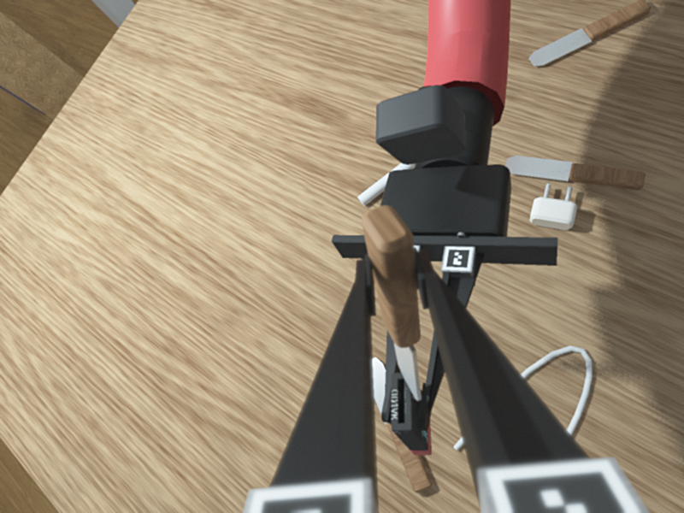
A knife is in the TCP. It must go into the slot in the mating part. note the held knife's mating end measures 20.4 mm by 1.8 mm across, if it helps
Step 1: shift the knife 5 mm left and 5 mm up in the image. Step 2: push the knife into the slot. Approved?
Not yet. That move goes the wrong way. Swing the knife's rear end 10° left, pivoting on its leading end. Twist it 27° clockwise, as seen from its rear end. Move the knife 5 mm left and 5 mm down in the image. Then slide it straight in.
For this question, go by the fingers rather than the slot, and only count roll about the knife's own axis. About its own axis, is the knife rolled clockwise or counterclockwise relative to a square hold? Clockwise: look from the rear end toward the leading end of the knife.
counterclockwise
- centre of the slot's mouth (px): (401, 400)
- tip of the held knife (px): (410, 387)
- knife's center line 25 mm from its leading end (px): (407, 366)
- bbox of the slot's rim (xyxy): [397, 378, 404, 423]
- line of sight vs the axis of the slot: 24°
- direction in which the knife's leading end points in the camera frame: [0.18, 0.60, 0.78]
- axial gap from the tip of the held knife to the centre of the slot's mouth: 1 mm
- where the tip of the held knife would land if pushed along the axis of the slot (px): (410, 388)
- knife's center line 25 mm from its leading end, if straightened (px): (397, 367)
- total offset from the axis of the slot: 8 mm
